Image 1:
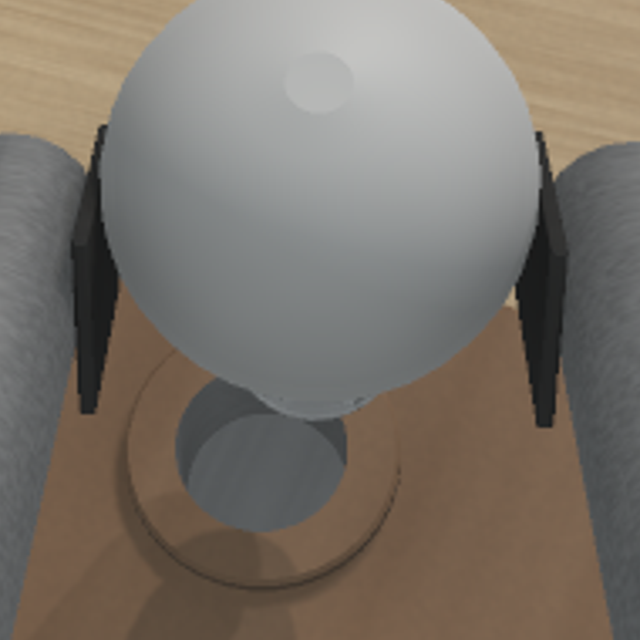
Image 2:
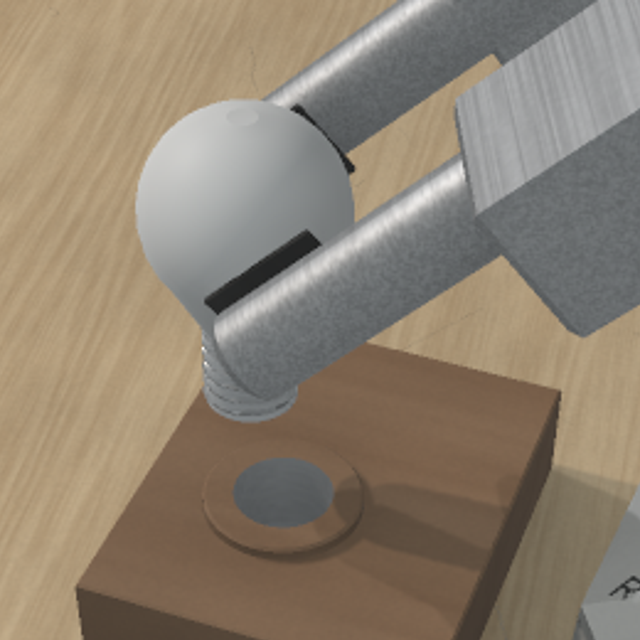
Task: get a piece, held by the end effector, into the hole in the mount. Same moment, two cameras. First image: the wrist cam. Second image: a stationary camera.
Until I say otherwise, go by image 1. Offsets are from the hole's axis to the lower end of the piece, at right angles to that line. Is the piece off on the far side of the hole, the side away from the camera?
Yes
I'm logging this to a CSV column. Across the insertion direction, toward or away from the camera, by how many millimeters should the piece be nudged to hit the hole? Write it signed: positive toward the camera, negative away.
3.2
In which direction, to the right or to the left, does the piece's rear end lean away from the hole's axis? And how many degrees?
1.4° right
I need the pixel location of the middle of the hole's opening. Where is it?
x=260, y=447
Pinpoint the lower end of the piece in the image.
x=314, y=342
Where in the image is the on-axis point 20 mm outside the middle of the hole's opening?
x=247, y=358
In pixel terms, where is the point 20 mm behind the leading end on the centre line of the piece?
x=316, y=228
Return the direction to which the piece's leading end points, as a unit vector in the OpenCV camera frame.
[0.09, 0.41, 0.91]
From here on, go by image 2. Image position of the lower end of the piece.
x=251, y=393
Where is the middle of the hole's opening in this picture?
x=283, y=491
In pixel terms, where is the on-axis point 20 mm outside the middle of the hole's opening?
x=281, y=372
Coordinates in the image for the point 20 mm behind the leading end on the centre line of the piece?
x=247, y=261
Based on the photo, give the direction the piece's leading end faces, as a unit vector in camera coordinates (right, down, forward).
[-0.03, 0.69, 0.72]
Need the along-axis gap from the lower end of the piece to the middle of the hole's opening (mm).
13.1
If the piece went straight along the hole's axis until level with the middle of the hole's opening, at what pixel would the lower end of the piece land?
x=253, y=470
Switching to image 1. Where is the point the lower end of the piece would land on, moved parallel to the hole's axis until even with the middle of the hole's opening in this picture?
x=318, y=401
